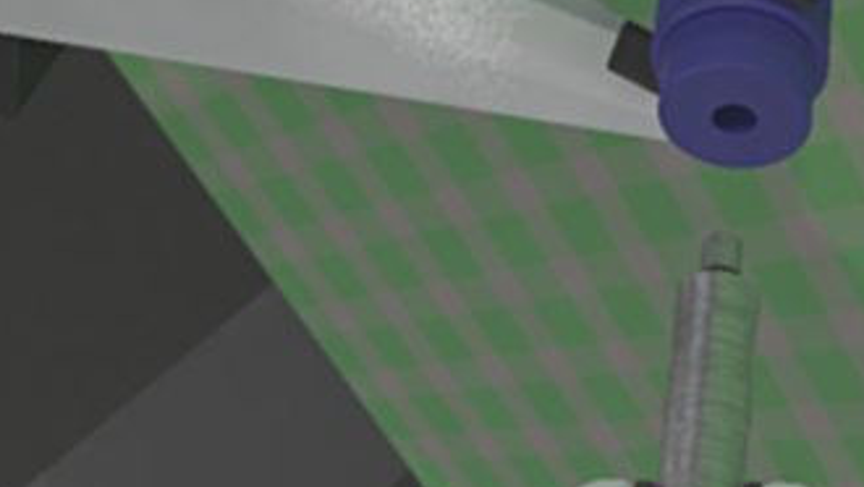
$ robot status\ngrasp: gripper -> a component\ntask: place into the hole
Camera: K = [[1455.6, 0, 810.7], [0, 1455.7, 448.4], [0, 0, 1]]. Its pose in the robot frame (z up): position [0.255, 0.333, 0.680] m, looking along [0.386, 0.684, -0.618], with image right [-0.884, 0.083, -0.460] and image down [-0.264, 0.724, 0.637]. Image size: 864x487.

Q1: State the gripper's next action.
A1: It's lined up and straight, so push it straight in.
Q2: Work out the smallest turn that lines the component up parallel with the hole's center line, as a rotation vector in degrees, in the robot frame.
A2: [0, 0, 0]
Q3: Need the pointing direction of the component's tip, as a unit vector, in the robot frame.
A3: [0.38, -0.29, -0.88]
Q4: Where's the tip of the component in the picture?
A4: [723, 243]
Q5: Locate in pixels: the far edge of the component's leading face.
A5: [721, 255]
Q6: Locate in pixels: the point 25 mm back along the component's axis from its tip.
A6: [702, 460]
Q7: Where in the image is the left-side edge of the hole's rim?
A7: [712, 118]
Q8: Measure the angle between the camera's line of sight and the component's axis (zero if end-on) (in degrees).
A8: 53°
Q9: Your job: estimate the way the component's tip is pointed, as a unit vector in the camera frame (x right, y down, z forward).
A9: [0.05, -0.87, 0.49]
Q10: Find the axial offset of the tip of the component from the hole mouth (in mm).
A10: 16.3 mm
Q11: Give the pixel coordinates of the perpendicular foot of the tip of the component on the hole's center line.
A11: [723, 243]
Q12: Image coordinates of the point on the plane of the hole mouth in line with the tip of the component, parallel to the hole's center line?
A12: [734, 120]
